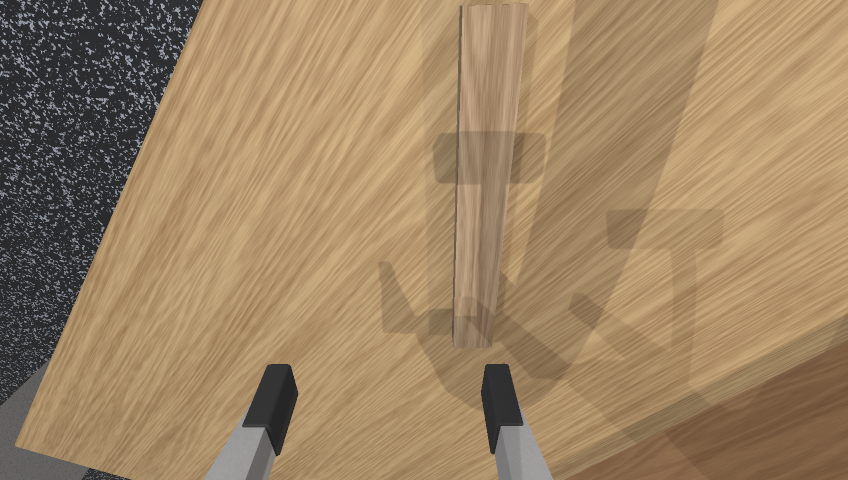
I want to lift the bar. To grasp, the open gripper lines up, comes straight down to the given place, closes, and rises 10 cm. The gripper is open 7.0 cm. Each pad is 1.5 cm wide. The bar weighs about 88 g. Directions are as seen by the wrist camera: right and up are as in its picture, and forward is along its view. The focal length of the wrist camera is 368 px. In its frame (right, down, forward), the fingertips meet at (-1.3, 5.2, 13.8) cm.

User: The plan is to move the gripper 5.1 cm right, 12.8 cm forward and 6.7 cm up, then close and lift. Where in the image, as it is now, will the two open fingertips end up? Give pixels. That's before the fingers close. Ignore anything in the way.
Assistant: (428, 218) and (525, 219)

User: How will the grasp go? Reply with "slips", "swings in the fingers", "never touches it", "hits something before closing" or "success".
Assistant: success

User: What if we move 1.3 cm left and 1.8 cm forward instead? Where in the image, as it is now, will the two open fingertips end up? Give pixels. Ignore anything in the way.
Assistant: (278, 363) and (444, 363)

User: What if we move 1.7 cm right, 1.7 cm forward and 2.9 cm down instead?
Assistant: (349, 433) and (516, 432)

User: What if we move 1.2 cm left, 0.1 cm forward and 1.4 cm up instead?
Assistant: (263, 339) and (449, 339)
